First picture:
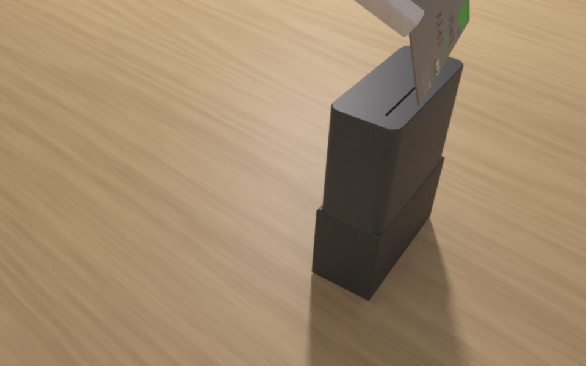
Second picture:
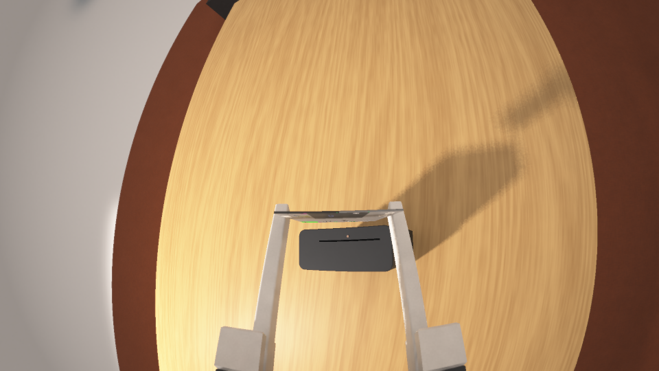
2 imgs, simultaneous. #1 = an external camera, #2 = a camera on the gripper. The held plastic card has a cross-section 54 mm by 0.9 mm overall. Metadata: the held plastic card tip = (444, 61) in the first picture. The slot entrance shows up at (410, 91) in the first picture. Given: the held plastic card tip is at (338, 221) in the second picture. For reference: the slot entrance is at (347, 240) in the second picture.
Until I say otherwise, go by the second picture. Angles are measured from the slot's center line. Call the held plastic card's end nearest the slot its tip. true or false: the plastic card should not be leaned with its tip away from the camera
true
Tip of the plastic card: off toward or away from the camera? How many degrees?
Away, 25.2°
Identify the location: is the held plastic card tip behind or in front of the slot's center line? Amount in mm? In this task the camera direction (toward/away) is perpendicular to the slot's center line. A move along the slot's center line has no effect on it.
1 mm behind
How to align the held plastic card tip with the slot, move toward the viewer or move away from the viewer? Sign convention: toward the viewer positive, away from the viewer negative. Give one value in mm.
+1
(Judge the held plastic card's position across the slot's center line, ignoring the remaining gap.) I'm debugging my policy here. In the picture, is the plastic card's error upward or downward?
Upward
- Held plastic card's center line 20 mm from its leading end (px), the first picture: (442, 29)
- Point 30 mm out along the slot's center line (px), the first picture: (421, 33)
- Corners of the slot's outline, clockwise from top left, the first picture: (385, 114), (430, 71), (433, 71), (388, 115)
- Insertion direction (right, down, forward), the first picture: [-0.04, 0.78, 0.63]
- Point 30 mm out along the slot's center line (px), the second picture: (331, 239)
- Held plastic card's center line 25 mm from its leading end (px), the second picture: (338, 219)
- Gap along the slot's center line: 21 mm
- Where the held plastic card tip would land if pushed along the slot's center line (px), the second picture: (349, 223)
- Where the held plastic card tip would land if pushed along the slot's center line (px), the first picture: (435, 102)
